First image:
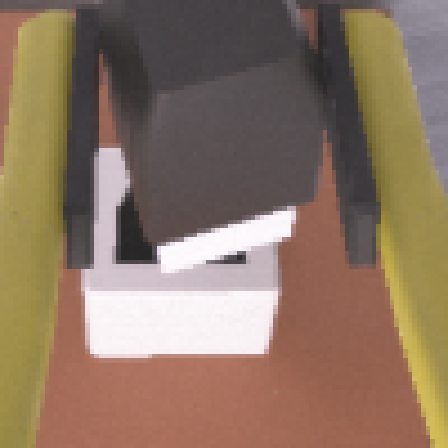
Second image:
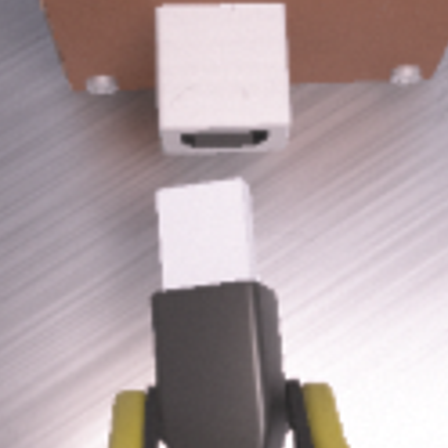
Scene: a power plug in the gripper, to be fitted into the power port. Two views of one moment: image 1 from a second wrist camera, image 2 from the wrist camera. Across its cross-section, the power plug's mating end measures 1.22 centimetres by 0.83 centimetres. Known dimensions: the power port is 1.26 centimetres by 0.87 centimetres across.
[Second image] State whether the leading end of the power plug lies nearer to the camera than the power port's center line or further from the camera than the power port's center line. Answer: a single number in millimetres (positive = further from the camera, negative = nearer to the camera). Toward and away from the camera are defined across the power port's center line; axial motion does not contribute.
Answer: -2

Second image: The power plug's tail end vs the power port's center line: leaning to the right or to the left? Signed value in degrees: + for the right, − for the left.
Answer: 2.6

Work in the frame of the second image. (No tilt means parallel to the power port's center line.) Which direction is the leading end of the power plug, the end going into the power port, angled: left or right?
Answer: left

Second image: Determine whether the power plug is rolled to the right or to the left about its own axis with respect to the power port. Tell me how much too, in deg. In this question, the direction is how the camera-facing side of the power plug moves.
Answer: 15.3° left
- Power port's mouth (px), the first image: (180, 218)
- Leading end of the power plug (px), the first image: (214, 212)
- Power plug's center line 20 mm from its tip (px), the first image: (211, 123)
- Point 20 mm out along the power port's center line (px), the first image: (184, 135)
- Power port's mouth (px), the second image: (224, 140)
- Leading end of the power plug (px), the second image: (206, 189)
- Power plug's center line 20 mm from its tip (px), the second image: (217, 330)
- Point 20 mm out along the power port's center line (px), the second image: (230, 276)
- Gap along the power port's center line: 8 mm
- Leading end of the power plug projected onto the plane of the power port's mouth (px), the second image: (204, 136)
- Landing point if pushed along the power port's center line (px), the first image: (211, 241)

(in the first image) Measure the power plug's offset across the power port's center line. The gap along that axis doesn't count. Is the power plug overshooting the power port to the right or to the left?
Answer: right

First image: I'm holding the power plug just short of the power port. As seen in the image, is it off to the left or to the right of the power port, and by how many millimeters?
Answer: To the right, 3 mm
